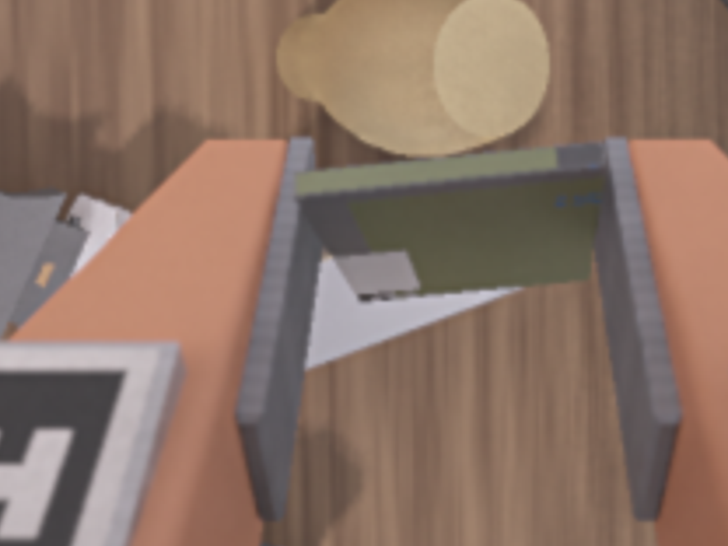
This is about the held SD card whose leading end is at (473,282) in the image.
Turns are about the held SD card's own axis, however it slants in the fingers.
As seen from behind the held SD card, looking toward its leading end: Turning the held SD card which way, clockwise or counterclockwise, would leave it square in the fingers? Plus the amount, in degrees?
clockwise, 4°

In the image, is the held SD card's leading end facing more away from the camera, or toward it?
away

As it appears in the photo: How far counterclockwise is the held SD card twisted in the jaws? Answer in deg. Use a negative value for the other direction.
4

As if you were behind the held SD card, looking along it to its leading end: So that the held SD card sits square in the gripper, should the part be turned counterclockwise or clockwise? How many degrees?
clockwise, 4°
